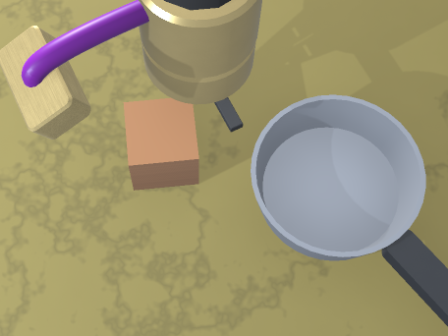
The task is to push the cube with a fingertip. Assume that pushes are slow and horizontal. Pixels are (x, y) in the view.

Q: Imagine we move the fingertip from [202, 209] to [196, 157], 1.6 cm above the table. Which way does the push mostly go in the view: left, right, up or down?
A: up

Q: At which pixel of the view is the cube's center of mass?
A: [162, 144]

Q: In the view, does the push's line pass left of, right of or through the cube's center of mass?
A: Right of it

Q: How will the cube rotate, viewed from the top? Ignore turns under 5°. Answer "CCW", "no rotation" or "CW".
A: CCW
